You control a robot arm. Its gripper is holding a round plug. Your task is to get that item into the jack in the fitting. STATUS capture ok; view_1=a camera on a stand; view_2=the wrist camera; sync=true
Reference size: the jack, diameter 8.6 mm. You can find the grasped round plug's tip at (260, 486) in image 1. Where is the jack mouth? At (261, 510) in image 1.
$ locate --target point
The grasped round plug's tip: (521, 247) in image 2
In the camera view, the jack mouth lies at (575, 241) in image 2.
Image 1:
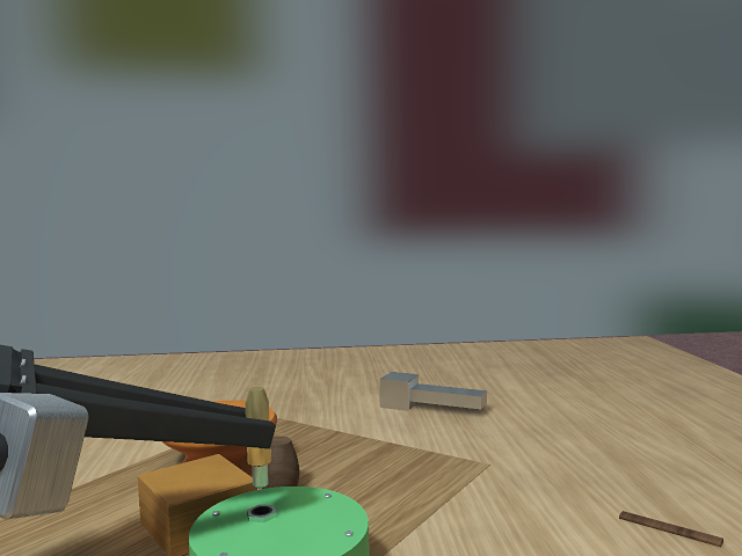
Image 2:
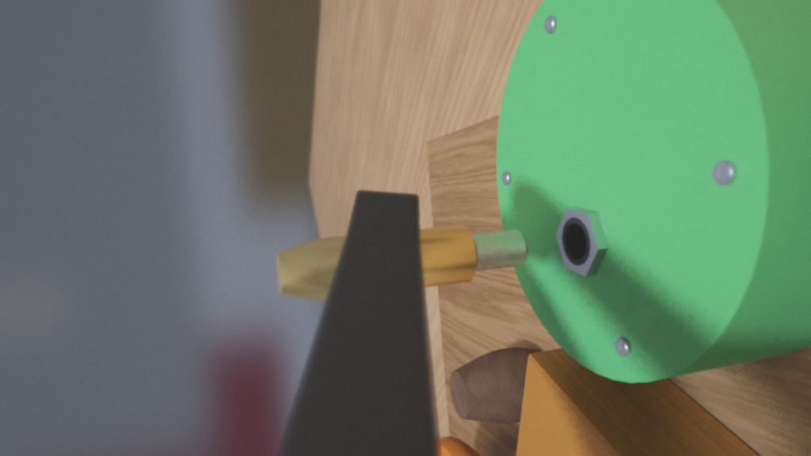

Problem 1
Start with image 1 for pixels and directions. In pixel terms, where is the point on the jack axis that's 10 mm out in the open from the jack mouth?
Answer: (260, 493)
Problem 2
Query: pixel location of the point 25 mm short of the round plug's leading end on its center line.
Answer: (258, 441)
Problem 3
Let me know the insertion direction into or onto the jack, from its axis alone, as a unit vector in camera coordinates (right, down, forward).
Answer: [0.02, 0.99, 0.12]
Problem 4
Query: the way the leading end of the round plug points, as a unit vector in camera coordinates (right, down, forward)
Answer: [0.02, 0.99, 0.13]
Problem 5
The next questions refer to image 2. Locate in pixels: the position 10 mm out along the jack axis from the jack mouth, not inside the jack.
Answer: (537, 245)
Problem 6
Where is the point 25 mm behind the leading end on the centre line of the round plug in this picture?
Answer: (416, 258)
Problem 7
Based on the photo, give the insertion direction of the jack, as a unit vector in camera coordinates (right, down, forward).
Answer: [0.95, -0.09, 0.29]
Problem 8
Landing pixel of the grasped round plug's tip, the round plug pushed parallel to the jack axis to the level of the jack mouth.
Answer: (575, 241)
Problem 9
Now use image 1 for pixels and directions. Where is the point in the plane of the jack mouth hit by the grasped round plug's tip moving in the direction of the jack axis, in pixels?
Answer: (261, 511)
